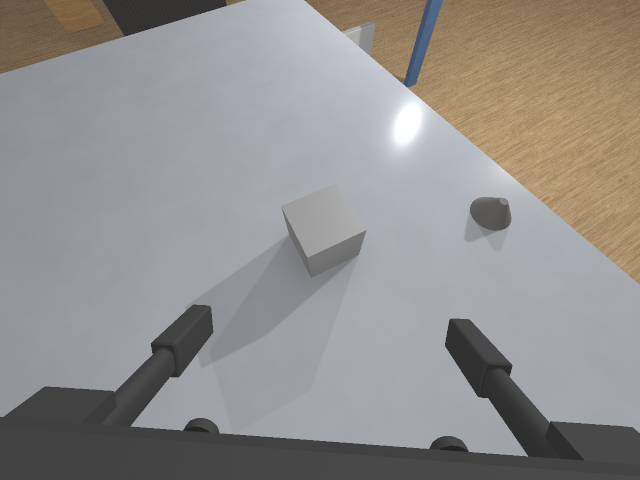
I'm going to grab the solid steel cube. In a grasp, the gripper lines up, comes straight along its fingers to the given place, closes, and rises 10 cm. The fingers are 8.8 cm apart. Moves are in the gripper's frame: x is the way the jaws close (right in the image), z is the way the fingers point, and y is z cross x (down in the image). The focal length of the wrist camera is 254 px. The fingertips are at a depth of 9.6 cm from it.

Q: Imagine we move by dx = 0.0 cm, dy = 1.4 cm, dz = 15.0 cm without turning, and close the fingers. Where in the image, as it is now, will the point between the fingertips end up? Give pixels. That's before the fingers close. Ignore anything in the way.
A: [330, 248]

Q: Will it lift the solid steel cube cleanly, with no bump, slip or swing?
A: No
